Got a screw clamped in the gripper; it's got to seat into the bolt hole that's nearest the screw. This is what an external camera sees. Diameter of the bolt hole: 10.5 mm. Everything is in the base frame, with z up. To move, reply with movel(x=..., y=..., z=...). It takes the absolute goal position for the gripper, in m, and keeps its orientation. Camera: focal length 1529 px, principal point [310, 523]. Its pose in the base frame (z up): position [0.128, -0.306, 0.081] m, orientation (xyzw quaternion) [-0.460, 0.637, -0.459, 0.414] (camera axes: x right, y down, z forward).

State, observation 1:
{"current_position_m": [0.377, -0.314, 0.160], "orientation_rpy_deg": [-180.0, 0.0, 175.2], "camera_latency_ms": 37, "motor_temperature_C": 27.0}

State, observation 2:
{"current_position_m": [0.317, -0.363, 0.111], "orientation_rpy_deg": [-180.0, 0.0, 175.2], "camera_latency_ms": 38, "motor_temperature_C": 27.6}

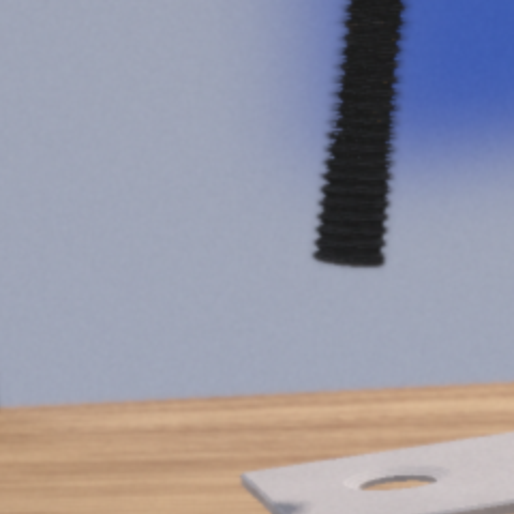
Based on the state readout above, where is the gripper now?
[0.317, -0.363, 0.111]
